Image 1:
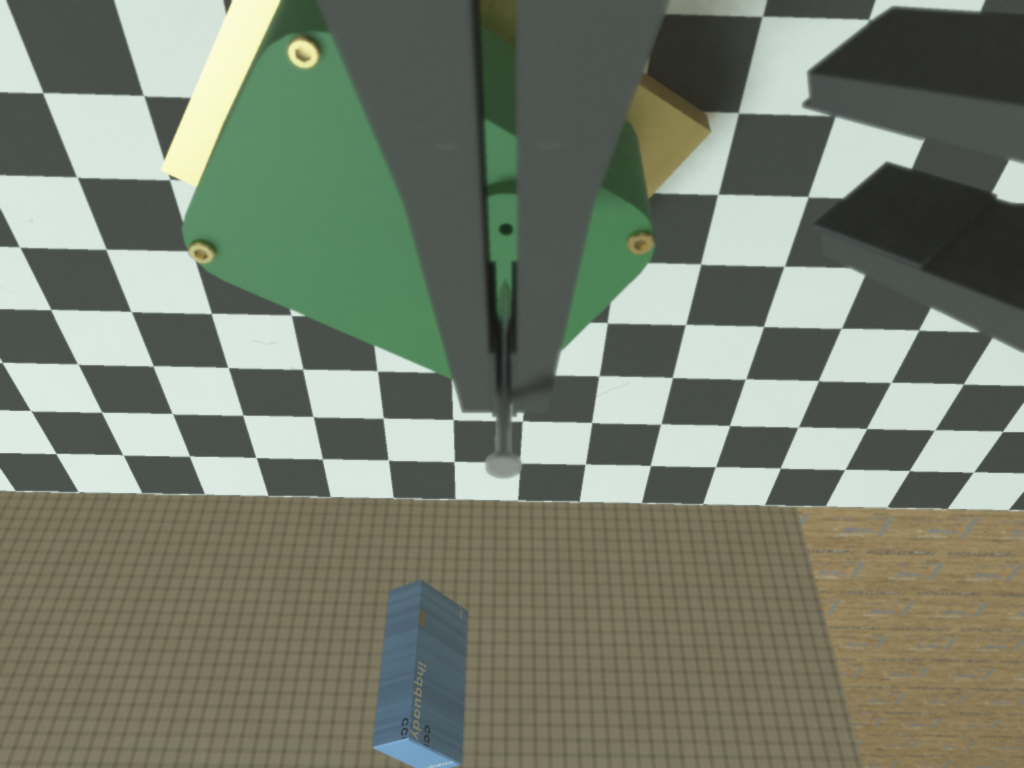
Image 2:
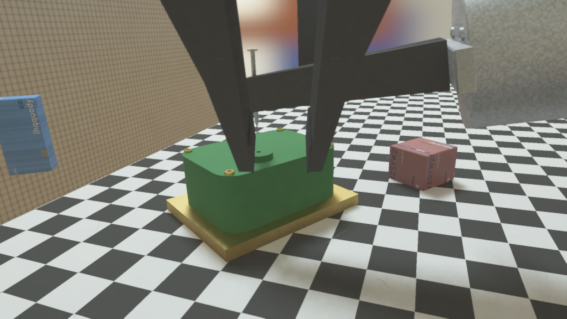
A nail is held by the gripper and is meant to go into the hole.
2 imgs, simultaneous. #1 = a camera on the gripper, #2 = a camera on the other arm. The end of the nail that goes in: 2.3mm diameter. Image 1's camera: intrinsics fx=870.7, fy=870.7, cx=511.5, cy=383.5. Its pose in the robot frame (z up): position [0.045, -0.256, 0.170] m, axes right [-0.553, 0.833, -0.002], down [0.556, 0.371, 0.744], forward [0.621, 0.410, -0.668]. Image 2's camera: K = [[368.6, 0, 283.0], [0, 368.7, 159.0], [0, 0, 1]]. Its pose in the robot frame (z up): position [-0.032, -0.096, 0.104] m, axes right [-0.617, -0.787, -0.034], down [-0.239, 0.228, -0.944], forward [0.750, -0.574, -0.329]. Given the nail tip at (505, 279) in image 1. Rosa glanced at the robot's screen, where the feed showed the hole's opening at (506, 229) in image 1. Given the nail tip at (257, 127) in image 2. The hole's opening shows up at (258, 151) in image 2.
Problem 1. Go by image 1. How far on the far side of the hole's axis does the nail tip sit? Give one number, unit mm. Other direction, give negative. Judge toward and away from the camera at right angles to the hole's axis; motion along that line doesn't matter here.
0.1
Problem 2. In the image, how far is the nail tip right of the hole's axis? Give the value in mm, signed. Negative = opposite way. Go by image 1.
0.0
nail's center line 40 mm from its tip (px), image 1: (503, 466)
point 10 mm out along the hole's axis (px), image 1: (505, 265)
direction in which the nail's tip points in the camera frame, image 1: [0.00, -0.74, 0.67]
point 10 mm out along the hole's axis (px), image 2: (257, 134)
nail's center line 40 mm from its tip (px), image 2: (252, 49)
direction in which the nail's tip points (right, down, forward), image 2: [0.03, 0.94, 0.33]
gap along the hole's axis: 13.7 mm
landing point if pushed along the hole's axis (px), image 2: (258, 151)
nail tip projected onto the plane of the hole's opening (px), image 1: (505, 229)
